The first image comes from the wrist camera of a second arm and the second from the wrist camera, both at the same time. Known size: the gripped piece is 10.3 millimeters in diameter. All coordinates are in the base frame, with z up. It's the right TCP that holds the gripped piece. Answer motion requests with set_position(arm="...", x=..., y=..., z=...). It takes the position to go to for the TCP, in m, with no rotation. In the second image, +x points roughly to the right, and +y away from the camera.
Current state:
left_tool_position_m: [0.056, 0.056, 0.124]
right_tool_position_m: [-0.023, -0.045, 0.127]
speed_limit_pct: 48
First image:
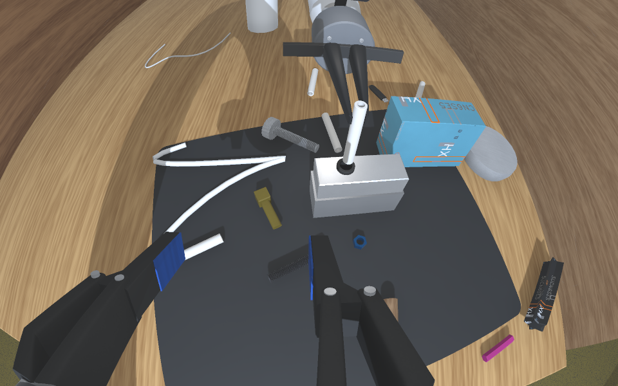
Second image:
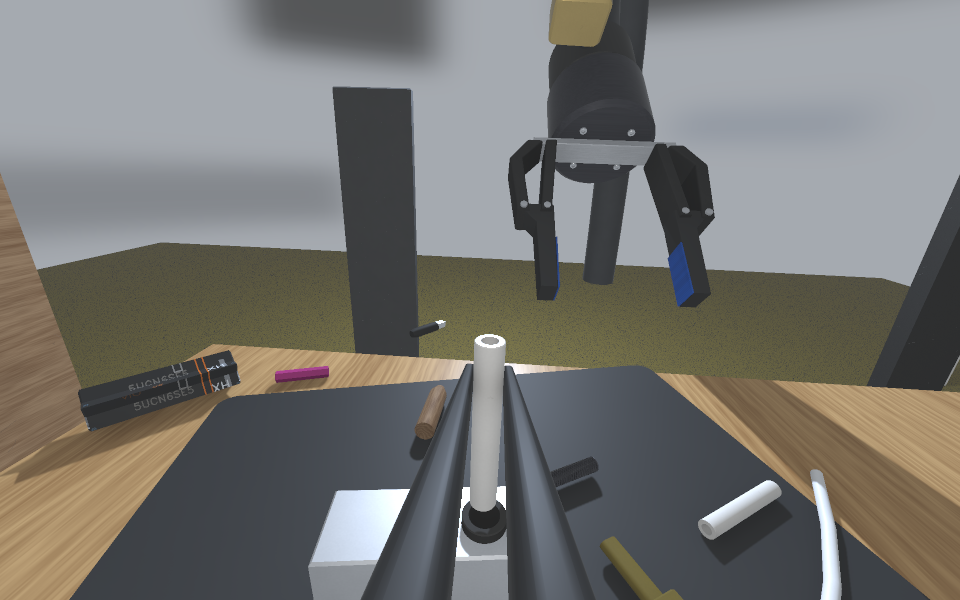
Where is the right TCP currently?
[-0.023, -0.045, 0.127]
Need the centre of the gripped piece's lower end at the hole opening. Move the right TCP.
set_position(arm="right", x=-0.022, y=-0.045, z=0.119)
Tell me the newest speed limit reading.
48%
